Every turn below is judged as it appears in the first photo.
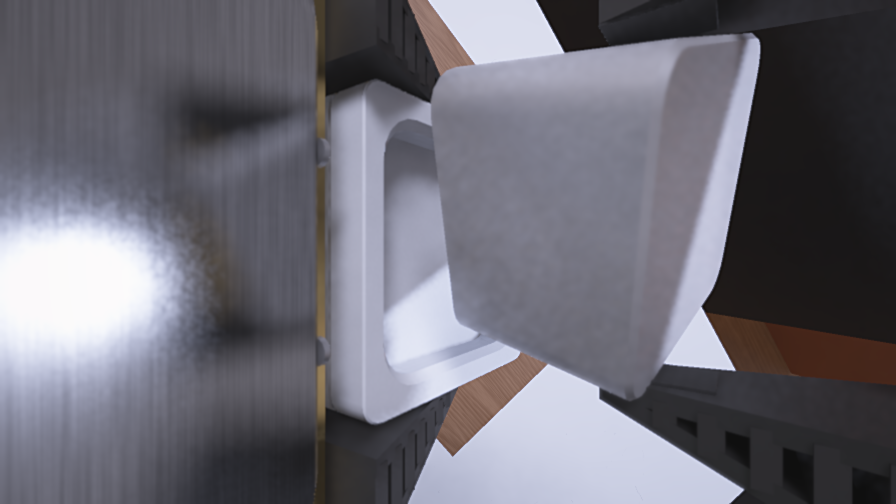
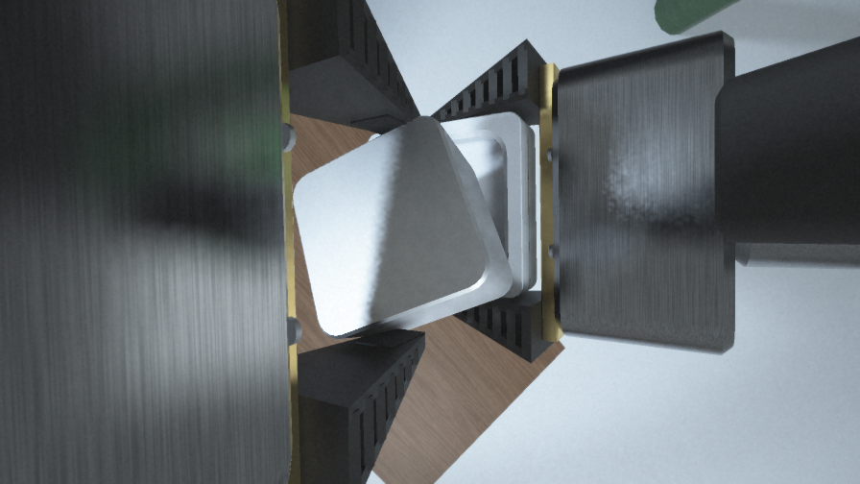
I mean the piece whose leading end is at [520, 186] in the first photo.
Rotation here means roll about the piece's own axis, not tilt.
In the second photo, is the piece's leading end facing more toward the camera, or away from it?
Away
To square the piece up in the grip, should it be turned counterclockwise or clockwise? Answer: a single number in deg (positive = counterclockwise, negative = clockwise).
-22
